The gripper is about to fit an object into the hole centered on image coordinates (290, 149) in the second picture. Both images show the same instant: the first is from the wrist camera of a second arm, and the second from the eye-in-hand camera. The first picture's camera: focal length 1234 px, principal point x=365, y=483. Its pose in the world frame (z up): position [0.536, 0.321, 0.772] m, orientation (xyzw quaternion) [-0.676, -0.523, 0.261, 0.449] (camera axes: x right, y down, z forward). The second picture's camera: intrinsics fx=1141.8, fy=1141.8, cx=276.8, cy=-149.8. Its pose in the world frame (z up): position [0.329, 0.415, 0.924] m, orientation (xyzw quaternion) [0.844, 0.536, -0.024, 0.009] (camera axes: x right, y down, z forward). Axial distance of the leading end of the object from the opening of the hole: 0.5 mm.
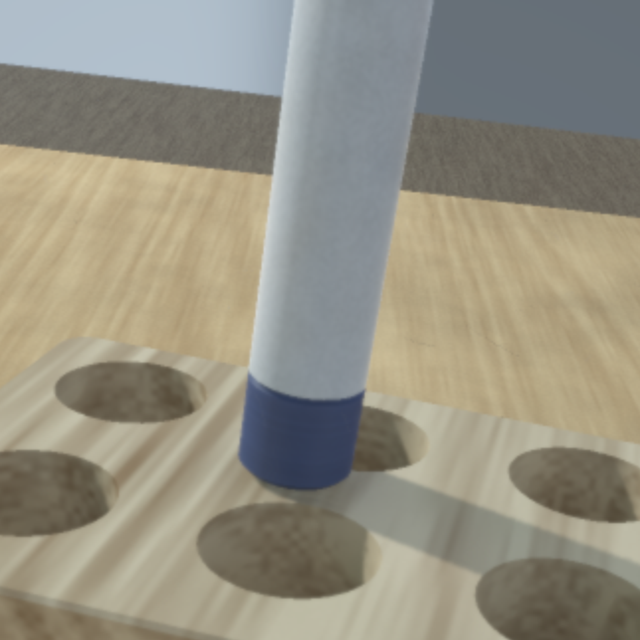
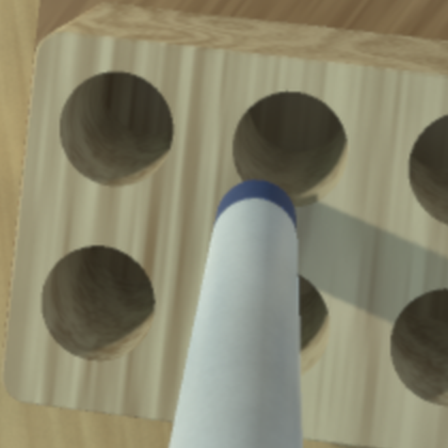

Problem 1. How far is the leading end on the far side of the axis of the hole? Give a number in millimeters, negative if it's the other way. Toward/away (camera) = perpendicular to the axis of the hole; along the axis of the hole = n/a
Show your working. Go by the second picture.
The second picture: leading end at x=256, y=218, hole at x=290, y=149
The first picture: leading end at x=294, y=466, hole at x=353, y=435
Let g be the gap along the axis, d the offset away from the second picture's camera, and s the offset to the right in the second picture
s ≈ -4.1 mm
In the second picture it looks 14.5 mm out along the axis: 0.25 g + 0.97 d + 0.03 s = 14.5
In the first picture it looks -5.3 mm out along the axis: 0.9 g - 0.41 d - 0.11 s = -5.3
Solving: g = 0.4 mm, d = 15.0 mm
=> 15.0
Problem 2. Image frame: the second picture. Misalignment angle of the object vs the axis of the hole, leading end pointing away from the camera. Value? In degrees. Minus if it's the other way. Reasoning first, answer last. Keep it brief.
If it were straight, the object would be seen about 18° from end-on
It's seen about 17° from end-on
Its back end leans 18 - 17 = 1° towards the camera, so its leading end points away from the camera
=> 1
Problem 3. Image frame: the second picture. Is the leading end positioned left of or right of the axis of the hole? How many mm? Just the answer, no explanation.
Left, 4.1 mm
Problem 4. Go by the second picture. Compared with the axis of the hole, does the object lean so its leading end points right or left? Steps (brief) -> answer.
Leading end at x=256, y=218
50 mm back along its center line: x=247, y=315
If it were straight, that would be at x=234, y=316
The difference has a component of 12.8 px right
At about 6.32 px/mm, that's 12.8 / 6.32 = 2.0 mm
Its back end leans asin(2.0 / 50) = 2° that way, so its leading end points left
=> Left
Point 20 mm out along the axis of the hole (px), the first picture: x=368, y=311
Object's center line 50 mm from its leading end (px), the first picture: x=347, y=109
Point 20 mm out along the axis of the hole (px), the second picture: x=285, y=176
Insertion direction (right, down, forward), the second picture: [0.05, 0.01, 1.00]
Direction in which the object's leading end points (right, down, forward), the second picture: [0.01, 0.02, 1.00]
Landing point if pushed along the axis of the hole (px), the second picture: x=256, y=217
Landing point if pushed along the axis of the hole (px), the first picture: x=293, y=468
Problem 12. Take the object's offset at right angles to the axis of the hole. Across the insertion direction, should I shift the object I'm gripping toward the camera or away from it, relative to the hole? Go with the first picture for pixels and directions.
I should shift it away from the camera.
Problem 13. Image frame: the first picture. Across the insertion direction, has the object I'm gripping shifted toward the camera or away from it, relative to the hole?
It has shifted toward the camera.
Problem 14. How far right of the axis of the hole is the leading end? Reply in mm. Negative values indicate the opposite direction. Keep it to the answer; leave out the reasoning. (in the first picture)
-8.1
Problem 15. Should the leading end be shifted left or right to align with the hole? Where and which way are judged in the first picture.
Right
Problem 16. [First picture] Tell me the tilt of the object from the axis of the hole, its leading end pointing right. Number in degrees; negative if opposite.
-2
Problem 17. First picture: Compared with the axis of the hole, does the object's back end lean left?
No
